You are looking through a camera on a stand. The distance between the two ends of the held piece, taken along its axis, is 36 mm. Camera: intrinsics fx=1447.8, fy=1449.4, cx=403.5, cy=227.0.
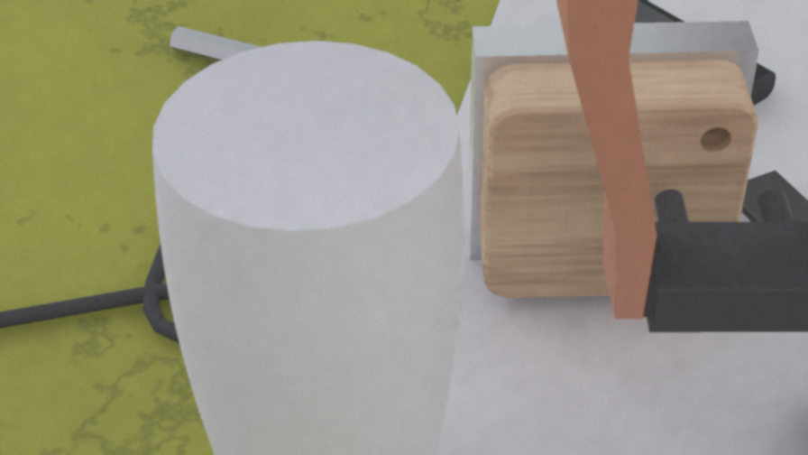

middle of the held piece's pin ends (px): (719, 198)
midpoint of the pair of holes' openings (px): (664, 140)
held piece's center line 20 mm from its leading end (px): (735, 258)
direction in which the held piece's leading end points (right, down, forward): [-0.01, -0.68, 0.73]
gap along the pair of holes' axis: 10.1 mm
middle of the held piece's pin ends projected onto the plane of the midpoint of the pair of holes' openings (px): (711, 170)

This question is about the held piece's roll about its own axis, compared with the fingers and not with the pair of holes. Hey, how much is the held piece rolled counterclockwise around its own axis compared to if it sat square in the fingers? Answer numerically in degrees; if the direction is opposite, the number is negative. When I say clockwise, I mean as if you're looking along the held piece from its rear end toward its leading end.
1

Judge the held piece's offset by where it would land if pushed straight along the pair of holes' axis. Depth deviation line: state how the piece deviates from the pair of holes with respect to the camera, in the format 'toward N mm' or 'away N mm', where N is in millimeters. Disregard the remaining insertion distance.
away 12.5 mm

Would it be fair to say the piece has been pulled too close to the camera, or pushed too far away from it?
pushed

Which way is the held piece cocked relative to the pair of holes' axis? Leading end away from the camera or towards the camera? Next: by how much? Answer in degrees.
1° towards
